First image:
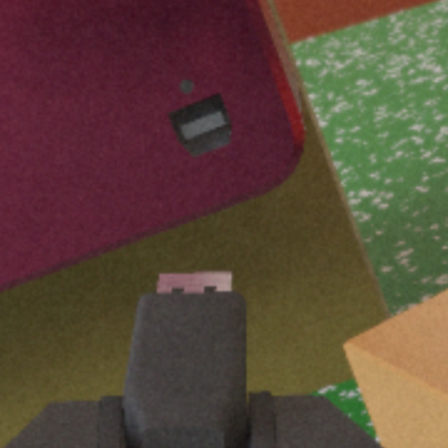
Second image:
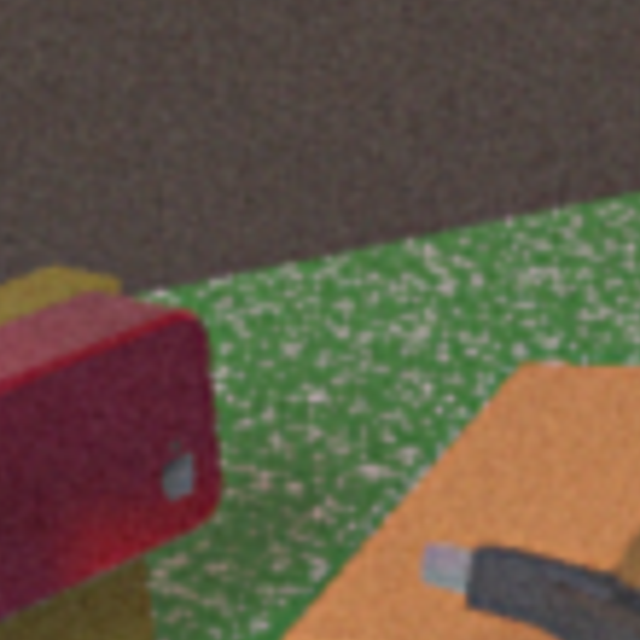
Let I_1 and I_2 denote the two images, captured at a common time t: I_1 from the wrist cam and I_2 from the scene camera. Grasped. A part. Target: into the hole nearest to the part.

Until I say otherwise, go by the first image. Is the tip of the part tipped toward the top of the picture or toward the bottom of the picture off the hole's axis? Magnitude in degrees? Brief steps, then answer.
Tip at [195, 302]
30 mm back along its center line: [187, 411]
If it were straight, that would be at [187, 411]
The difference has a component of 0.0 px toward the top of the picture
At about 9.41 px/mm, that's 0.0 / 9.41 = 0.0 mm
Its rear end leans asin(0.0 / 30) = 0° that way
Final answer: 0°
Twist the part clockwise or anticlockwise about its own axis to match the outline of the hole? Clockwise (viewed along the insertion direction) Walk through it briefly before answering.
Across its tip, its midline runs from [160, 303] to [231, 302]
Matched to the hole, that would run from [163, 314] to [229, 290]
So it's rolled about 20° clockwise
Final answer: anticlockwise
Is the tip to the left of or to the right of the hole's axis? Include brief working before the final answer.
Tip at [195, 302], hole at [202, 126]
Gap along the axis ≈ 65.9 mm
Pushed straight in, it lands at [207, 150]
Its miss has a component of 6.0 px to the right
Scale that way ≈ 6.65 px/mm
Offset = 6.0 / 6.65 = 0.9 mm
Final answer: right
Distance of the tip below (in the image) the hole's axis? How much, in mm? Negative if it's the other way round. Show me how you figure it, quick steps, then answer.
Tip at [195, 302], hole at [202, 126]
Gap along the axis ≈ 65.9 mm
Pushed straight in, it lands at [207, 150]
Its miss has a component of 23.1 px toward the bottom of the picture
Scale that way ≈ 6.46 px/mm
Offset = 23.1 / 6.46 = 3.6 mm
Final answer: 3.6
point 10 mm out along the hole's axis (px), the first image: [201, 143]
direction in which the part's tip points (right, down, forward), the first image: [0.13, -0.39, 0.91]
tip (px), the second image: [434, 563]
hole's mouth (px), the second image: [178, 477]
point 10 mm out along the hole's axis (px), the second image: [215, 486]
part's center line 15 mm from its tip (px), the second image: [499, 580]
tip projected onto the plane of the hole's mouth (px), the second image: [177, 495]
